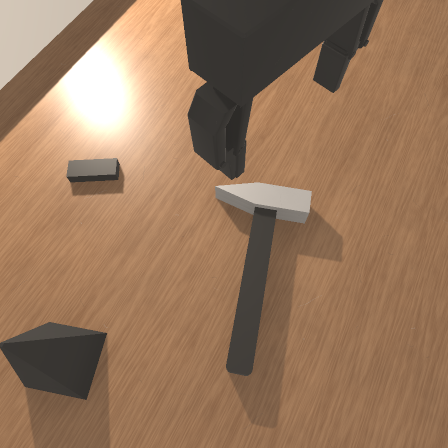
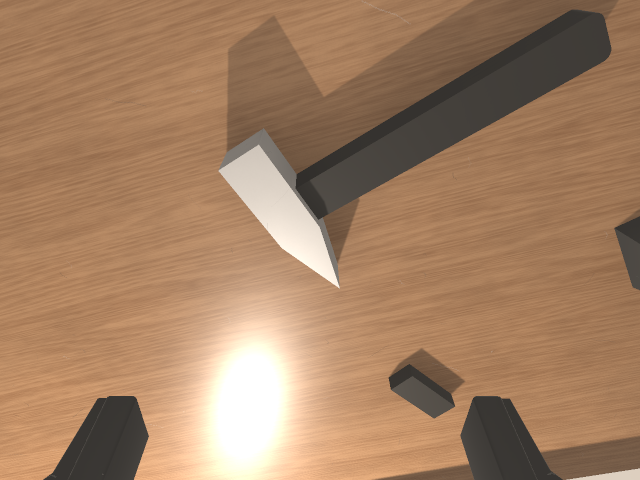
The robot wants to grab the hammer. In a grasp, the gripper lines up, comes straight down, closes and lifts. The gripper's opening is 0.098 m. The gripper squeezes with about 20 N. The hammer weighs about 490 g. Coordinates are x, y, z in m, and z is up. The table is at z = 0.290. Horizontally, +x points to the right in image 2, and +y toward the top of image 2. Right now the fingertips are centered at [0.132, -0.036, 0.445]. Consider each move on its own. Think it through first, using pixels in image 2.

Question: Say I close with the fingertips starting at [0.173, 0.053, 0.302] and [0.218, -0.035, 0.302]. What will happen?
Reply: Open fingertips: [391, 33] and [452, 196]
Their height above the table: 0.012 m
Way in: clear.
The fingers overlap it by 0.008 m from their tips.
Width at the pads: 0.025 m
Once gripped, the pads press on it about 5° from head-on.
Weight: about 490 g
Center of mass: [298, 198], 0.081 m horizontally from the middle of where it's gripped
That's more twist than the pads can resist.
Answer: It swings in the fingers, since they grip too far from its center of mass.

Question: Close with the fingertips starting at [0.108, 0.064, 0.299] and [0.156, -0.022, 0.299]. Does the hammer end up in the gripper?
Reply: Open fingertips: [252, 6] and [348, 175]
Their height above the table: 0.009 m
Way in: a finger hits the hammer at [335, 191].
Answer: No

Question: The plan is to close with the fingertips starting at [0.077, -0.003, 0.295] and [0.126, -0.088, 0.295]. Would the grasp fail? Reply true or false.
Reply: Open fingertips: [209, 141] and [299, 264]
Their height above the table: 0.005 m
Way in: clear.
The fingers overlap it by 0.022 m from their tips.
They meet a corner or a slope.
That's too steep for friction to hold.
Answer: true
